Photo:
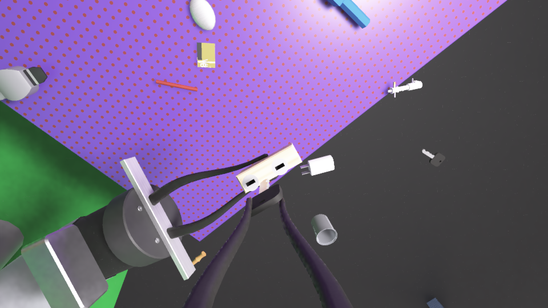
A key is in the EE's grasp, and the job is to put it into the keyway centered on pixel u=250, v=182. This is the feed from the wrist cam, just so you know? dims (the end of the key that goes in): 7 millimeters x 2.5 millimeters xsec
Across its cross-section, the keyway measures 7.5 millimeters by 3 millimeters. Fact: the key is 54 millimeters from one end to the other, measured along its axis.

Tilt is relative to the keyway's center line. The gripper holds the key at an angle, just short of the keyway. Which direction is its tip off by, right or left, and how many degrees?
Left, 3.3 degrees

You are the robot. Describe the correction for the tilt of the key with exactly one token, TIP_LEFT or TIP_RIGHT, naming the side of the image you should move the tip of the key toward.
TIP_RIGHT

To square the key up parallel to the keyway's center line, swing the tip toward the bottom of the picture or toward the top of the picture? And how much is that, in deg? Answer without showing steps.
down, 5.0 deg

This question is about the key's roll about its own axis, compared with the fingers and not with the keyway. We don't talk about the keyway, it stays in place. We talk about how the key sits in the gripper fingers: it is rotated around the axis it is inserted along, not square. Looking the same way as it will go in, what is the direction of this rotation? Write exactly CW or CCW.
CCW

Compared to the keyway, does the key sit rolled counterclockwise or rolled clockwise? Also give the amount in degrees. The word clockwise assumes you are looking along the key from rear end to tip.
counterclockwise, 1.2 deg

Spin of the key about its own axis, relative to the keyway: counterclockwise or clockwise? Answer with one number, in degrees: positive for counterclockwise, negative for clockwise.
1.2

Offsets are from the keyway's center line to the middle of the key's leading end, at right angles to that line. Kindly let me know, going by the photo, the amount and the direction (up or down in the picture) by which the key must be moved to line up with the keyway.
Down, 3.1 mm

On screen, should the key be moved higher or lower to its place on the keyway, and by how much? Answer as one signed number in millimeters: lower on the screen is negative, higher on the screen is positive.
-3.1 mm
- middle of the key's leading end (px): (265, 181)
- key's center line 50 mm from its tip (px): (263, 204)
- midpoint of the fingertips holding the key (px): (265, 200)
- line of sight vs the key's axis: 15.6 deg
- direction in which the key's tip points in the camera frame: [0.02, -0.19, 0.98]
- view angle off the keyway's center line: 13.1 deg

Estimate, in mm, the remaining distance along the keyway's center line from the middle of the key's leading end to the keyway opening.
Can't tell exactly from nearly end-on: about 1 to 24 mm. A look from the side would settle it.
